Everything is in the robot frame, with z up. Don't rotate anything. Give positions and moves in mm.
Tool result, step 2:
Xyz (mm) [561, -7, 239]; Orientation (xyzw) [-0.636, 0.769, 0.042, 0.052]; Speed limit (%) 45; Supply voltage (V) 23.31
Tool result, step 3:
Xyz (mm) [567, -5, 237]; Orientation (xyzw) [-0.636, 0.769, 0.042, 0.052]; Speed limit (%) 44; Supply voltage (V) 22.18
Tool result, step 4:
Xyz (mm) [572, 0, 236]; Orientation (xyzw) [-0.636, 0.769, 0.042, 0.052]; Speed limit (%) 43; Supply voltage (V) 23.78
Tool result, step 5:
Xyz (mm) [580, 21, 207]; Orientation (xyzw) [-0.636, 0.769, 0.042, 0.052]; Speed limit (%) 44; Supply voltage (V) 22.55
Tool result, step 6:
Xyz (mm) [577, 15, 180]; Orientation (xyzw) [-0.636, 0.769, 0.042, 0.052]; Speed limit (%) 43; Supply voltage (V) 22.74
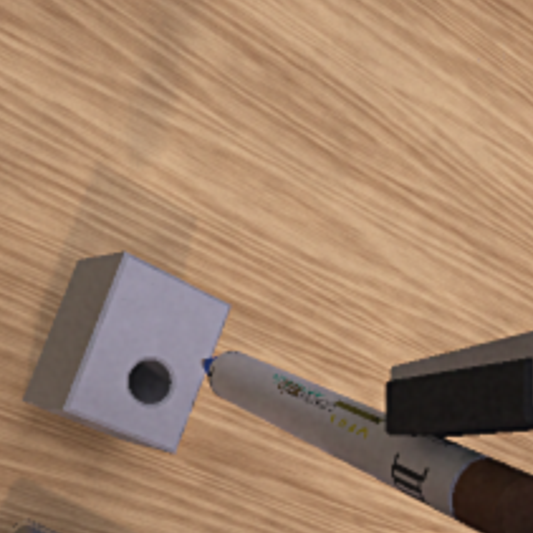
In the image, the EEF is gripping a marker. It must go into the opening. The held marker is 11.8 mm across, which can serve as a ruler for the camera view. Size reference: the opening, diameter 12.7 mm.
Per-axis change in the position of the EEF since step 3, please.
[10, 20, -57]
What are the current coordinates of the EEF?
[577, 15, 180]
